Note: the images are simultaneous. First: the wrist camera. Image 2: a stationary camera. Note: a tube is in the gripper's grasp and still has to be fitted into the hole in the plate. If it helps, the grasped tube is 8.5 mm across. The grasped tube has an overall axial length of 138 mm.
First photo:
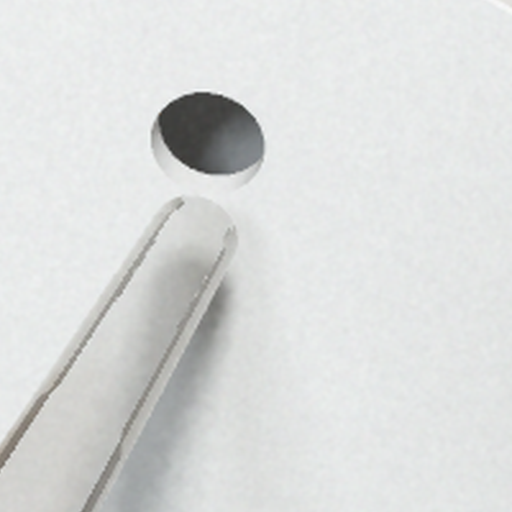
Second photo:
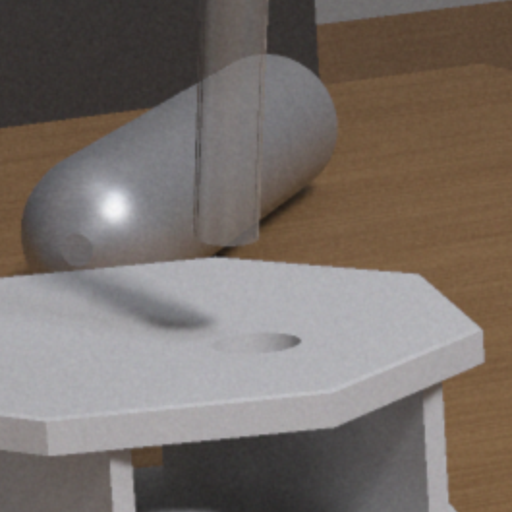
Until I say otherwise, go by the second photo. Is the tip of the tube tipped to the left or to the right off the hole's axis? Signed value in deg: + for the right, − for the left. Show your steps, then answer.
Tip at (225, 236)
20 mm back along its center line: (231, 84)
If it were straight, that would be at (215, 81)
The difference has a component of 15.5 px to the right
At about 7.93 px/mm, that's 15.5 / 7.93 = 2.0 mm
Its back end leans asin(2.0 / 20) = 6° that way, so its tip points to the left
Answer: -6
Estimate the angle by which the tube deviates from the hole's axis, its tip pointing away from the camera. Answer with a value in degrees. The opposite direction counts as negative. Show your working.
Tip at (225, 236)
20 mm back along its center line: (231, 84)
If it were straight, that would be at (215, 81)
The difference has a component of 2.4 px nearer to the camera
At about 1.21 px/mm, that's 2.4 / 1.21 = 2.0 mm
Its back end leans asin(2.0 / 20) = 6° that way, so its tip points further from the camera
Answer: 6
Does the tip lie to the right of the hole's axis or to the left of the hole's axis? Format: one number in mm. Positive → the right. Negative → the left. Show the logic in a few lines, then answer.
Tip at (225, 236), hole at (256, 343)
Gap along the axis ≈ 13.6 mm
Pushed straight in, it lands at (232, 340)
Its miss has a component of 24.1 px to the left
Scale that way ≈ 7.82 px/mm
Offset = 24.1 / 7.82 = 3.1 mm
Answer: -3.1
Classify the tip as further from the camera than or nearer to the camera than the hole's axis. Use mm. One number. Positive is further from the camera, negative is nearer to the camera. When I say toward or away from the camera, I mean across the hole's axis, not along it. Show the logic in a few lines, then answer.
The second photo: tip at (225, 236), hole at (256, 343)
The first photo: tip at (193, 236), hole at (207, 143)
Let g be the gap along the axis, d the offset away from the second photo's camera, and s the offset to the right in the second photo
s ≈ -3.1 mm
In the second photo it looks 13.8 mm out along the axis: 0.97 g + 0.23 d = 13.8
In the first photo it looks 8.9 mm out along the axis: 0.44 g + 0.85 d - 0.28 s = 8.9
Solving: g = 13.7 mm, d = 2.4 mm
Answer: 2.4
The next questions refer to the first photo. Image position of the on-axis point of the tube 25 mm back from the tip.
(137, 329)
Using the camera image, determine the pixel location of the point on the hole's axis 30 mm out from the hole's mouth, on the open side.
(149, 280)
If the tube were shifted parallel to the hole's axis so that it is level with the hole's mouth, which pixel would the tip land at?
(216, 177)
